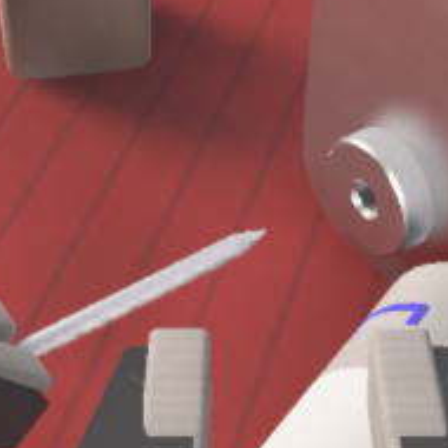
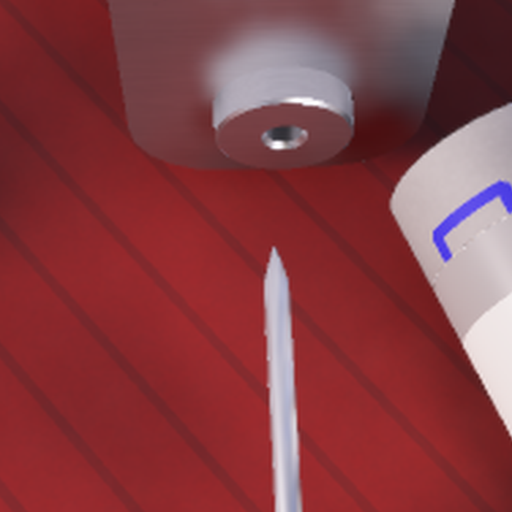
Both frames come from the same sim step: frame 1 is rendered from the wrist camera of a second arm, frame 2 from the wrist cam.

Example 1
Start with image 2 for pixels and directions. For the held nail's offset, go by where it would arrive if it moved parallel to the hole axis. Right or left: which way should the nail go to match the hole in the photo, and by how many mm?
Right, 2 mm

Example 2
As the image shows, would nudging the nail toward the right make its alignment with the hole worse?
No

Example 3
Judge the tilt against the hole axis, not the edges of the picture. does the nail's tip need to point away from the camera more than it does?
yes
